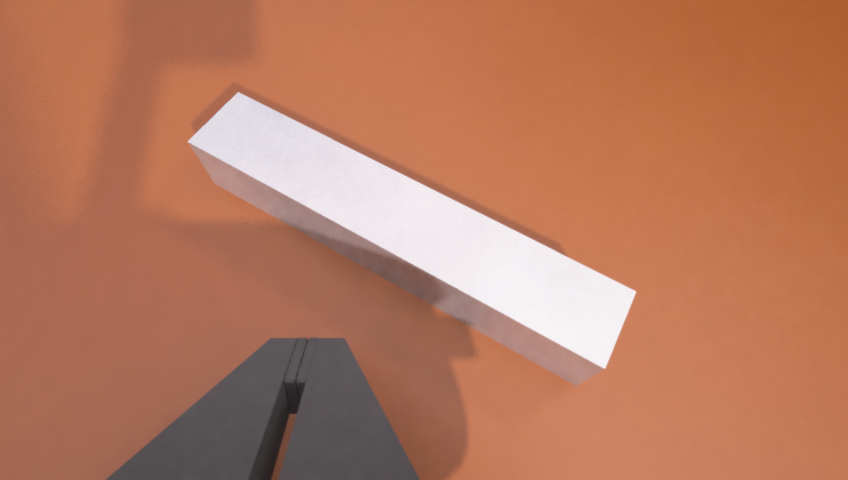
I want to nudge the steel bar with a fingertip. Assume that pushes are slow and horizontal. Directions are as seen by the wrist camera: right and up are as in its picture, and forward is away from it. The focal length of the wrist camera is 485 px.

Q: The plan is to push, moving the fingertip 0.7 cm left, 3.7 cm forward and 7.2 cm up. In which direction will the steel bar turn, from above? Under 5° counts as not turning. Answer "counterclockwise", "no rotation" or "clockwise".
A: clockwise
